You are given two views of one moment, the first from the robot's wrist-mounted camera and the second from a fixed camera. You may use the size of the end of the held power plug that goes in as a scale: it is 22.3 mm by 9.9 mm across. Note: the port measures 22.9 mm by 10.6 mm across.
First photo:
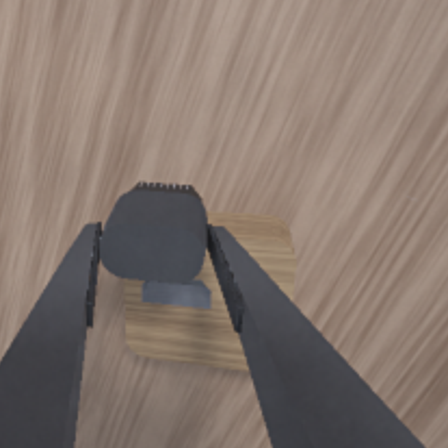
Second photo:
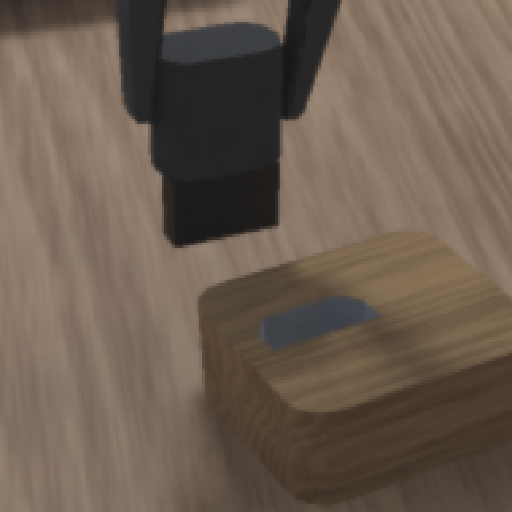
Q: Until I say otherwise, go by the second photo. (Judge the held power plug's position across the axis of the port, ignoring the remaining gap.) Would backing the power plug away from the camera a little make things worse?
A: Yes
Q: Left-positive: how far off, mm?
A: 18 mm
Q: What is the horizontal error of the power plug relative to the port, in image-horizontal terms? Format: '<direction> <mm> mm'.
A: left 18 mm
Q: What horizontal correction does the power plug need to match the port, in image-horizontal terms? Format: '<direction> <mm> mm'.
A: right 18 mm
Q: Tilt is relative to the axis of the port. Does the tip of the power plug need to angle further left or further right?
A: Further right
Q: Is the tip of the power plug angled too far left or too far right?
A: Too far left
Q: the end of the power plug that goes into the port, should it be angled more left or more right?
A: right
